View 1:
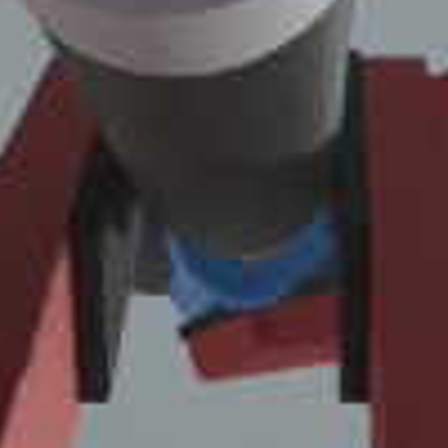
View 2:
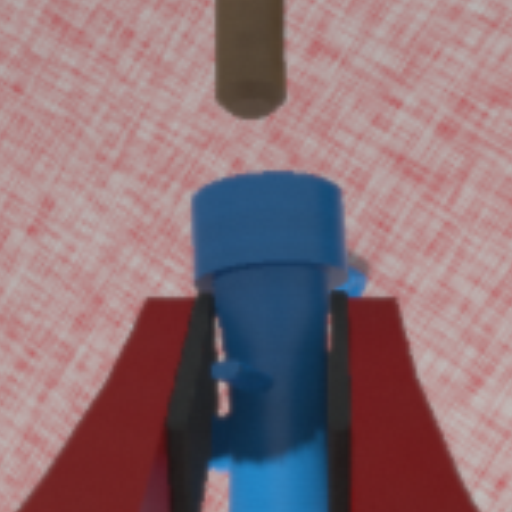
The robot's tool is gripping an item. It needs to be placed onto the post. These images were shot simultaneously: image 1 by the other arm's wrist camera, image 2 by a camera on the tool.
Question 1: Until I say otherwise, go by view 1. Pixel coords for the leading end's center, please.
[249, 222]
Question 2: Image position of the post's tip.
[249, 223]
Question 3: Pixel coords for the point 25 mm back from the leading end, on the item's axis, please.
[229, 255]
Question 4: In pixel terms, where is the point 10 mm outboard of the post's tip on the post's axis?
[252, 238]
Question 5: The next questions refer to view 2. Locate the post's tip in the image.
[251, 109]
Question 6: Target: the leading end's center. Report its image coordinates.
[266, 195]
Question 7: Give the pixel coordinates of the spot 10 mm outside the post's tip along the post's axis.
[252, 203]
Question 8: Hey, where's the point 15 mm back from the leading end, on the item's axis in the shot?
[275, 350]
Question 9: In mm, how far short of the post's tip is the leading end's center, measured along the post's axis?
9 mm
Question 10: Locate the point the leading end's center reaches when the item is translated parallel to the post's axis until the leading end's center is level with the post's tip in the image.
[265, 108]
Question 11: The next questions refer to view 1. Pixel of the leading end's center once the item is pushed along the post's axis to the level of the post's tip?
[246, 208]
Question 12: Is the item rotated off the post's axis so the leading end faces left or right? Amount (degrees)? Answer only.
7° right
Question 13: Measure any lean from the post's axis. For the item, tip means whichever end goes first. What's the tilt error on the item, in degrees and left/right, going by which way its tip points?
7° right
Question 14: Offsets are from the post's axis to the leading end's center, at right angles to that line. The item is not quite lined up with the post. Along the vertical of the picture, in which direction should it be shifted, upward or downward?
Downward
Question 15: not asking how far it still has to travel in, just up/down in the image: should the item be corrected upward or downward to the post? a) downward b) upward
a
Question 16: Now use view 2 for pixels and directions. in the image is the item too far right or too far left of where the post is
too far right
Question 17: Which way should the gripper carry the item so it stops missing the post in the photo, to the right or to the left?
It should carry it to the left.
